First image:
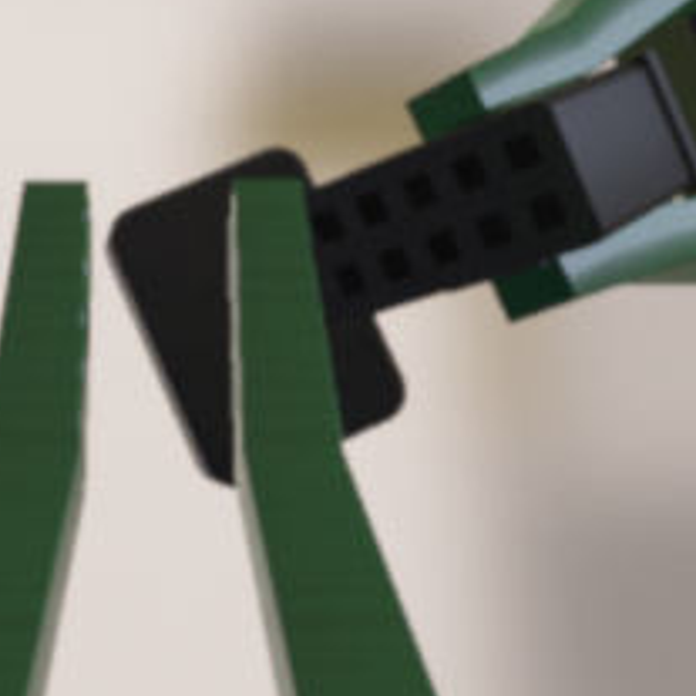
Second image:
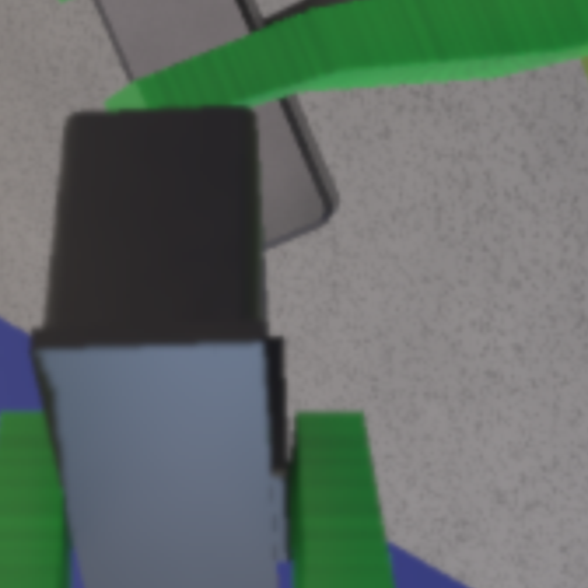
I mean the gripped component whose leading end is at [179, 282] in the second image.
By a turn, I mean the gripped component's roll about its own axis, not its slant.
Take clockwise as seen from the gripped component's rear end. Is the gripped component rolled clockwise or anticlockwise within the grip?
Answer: anticlockwise
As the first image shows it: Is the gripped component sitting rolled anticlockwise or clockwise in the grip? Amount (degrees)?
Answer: 4° clockwise
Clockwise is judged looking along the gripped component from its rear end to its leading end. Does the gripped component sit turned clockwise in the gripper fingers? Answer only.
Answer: no
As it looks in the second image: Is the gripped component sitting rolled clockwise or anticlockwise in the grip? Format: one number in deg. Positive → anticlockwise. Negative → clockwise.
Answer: 4
